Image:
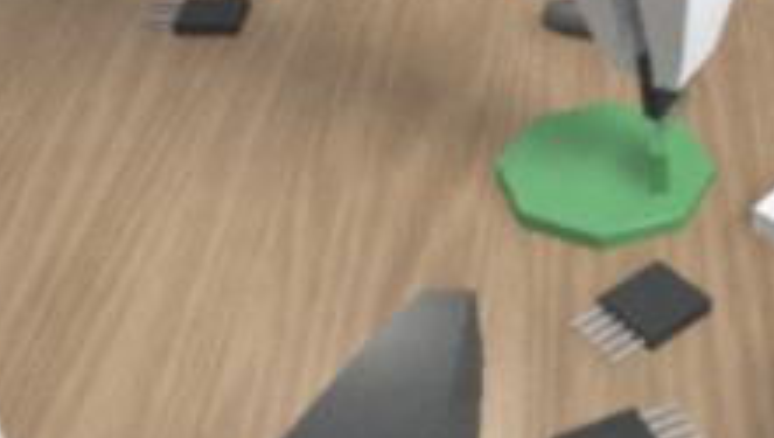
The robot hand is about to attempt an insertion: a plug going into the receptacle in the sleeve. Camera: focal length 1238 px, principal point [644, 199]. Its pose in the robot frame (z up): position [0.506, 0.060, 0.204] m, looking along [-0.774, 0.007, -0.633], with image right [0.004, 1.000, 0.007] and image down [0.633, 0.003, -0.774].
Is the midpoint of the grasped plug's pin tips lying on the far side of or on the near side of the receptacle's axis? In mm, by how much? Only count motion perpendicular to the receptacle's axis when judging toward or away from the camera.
1 mm to the far side
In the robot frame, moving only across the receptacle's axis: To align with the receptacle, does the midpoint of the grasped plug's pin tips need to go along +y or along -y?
-y
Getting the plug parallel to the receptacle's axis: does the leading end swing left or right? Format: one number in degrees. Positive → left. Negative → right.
+5
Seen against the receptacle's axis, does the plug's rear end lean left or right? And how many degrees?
5° left
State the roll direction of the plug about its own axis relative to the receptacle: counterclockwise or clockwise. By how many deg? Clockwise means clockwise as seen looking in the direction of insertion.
31° clockwise
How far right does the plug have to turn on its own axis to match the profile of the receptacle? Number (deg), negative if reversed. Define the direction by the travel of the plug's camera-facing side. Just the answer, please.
+31
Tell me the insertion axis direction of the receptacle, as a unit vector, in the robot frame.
[0.00, 0.00, -1.00]
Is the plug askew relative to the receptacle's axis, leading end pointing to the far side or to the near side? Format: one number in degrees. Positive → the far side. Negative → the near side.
+11
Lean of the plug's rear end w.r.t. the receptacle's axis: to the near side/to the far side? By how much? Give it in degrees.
11° to the near side
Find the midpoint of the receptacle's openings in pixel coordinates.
[660, 132]
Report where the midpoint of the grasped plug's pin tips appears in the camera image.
[673, 122]
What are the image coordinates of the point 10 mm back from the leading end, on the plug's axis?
[670, 93]
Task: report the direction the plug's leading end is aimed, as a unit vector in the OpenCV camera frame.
[0.09, 0.64, 0.76]
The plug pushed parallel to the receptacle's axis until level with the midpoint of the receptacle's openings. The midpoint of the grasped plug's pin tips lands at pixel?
[673, 130]
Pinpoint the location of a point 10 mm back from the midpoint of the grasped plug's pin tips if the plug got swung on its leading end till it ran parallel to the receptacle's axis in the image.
[674, 89]
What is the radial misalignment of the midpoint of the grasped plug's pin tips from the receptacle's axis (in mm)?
3
